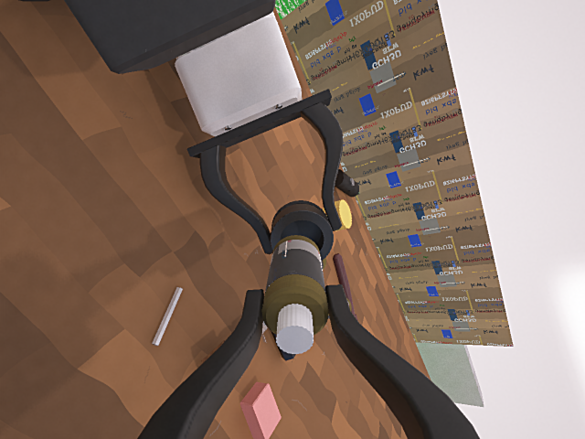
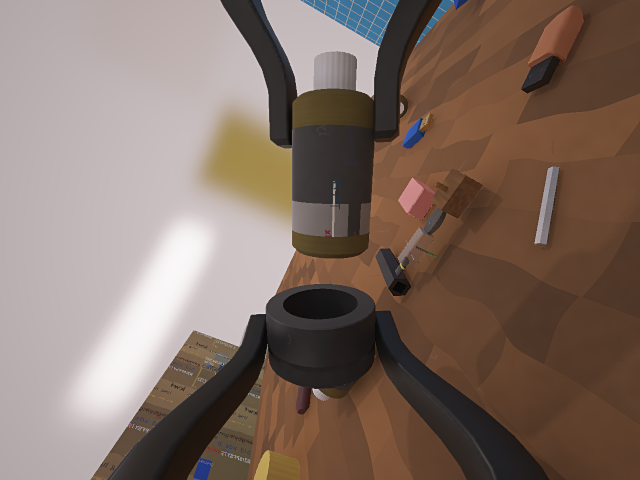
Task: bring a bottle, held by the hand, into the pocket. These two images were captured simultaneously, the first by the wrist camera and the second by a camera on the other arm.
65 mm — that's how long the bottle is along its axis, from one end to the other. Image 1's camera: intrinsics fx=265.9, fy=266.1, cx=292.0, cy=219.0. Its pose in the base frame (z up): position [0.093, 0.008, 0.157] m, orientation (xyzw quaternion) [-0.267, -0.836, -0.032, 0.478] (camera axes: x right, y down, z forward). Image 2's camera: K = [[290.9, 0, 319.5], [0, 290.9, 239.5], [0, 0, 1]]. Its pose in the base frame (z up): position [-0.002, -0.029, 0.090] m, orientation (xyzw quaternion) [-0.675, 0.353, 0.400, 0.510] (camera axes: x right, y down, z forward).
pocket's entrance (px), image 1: (302, 240)
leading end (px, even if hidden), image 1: (296, 255)
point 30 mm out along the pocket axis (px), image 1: (305, 263)
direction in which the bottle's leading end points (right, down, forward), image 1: [0.02, -0.37, 0.93]
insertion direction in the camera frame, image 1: [-0.03, -0.37, 0.93]
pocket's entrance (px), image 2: (320, 302)
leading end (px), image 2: (329, 249)
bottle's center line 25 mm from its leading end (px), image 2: (331, 182)
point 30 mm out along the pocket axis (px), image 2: (318, 228)
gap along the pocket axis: 22.2 mm
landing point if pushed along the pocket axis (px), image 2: (331, 304)
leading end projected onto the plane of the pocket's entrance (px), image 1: (294, 239)
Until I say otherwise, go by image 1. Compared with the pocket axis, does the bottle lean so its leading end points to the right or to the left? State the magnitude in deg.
3° right
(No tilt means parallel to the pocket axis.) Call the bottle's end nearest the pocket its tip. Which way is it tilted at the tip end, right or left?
right
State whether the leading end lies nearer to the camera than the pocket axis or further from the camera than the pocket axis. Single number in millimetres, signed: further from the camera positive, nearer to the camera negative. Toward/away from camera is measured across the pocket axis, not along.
-1.7
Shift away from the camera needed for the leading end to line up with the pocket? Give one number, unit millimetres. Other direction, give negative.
1.7
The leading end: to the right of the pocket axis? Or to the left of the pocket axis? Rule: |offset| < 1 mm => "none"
left
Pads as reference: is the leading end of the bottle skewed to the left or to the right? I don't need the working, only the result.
right
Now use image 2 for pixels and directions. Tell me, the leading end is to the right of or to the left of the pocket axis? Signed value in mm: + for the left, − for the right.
-4.2
